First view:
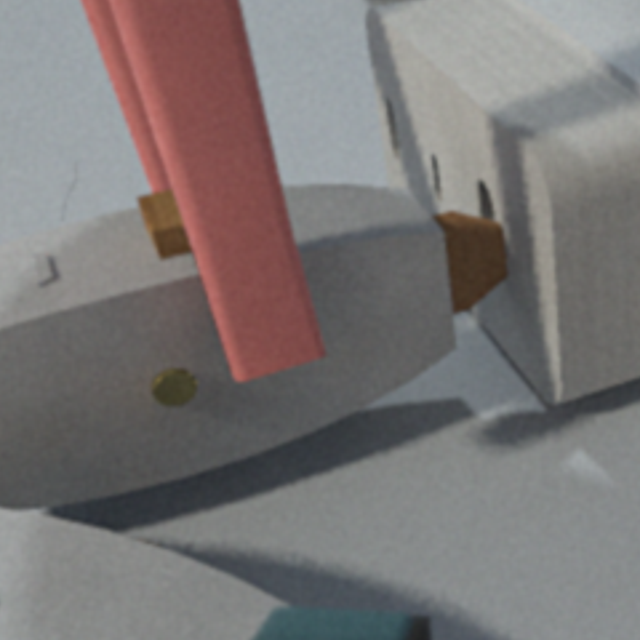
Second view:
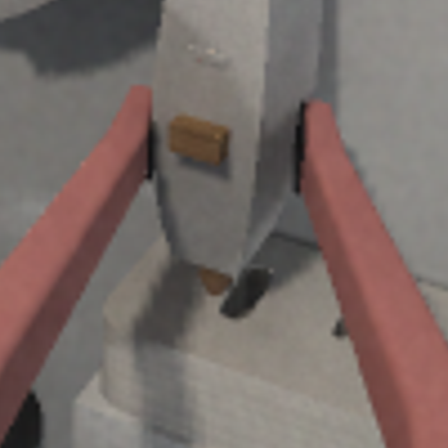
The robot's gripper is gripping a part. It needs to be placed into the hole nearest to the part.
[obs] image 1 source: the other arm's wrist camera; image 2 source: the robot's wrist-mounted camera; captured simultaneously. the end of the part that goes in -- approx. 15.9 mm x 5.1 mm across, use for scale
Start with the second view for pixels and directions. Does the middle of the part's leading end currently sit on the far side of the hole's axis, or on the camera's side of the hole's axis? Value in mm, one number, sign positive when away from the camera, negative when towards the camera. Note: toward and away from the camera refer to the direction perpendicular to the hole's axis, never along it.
2

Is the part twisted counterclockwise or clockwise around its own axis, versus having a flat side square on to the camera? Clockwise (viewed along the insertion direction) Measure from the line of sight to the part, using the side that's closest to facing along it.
Clockwise

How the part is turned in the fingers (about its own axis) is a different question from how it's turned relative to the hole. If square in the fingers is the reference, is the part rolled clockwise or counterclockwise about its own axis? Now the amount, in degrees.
Clockwise, 22 degrees
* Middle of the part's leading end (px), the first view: (502, 250)
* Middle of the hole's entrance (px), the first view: (487, 233)
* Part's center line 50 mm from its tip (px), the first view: (138, 348)
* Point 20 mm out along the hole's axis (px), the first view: (356, 268)
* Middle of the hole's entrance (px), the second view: (246, 292)
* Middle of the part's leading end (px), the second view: (221, 283)
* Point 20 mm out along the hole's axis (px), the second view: (255, 208)
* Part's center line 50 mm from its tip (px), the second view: (240, 60)
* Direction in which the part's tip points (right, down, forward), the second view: [-0.09, 0.89, 0.45]
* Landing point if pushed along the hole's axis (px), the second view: (221, 283)
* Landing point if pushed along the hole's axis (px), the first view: (502, 250)
